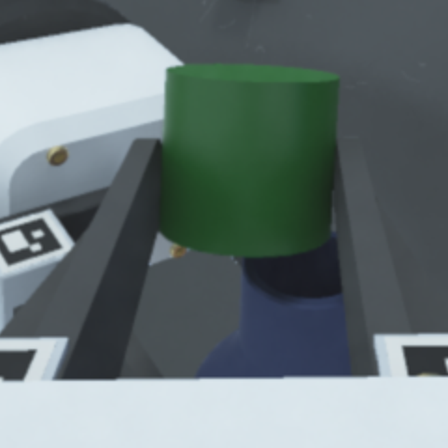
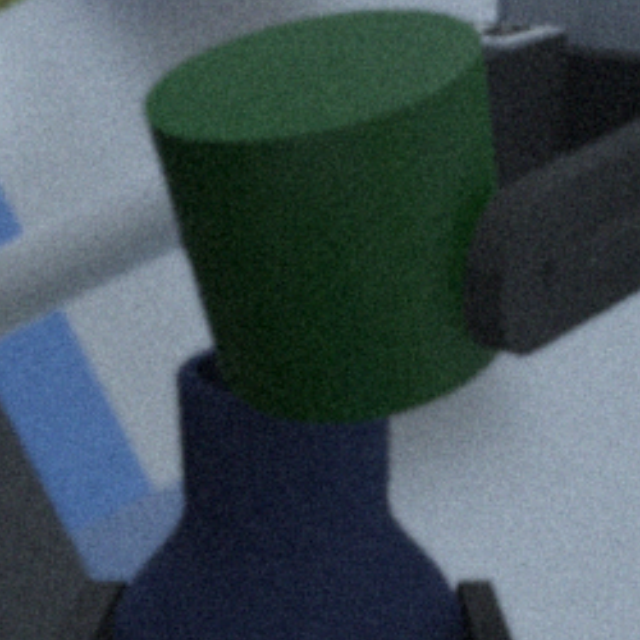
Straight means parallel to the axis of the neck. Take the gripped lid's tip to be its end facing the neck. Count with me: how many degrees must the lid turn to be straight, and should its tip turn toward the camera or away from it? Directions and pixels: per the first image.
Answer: 17.9 degrees, away from the camera.
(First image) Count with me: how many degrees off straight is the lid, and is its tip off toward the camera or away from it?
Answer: 17.9 degrees, toward the camera.
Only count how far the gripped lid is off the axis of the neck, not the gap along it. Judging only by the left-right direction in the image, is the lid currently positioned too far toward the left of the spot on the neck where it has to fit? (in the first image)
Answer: Yes
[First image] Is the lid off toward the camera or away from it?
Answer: away
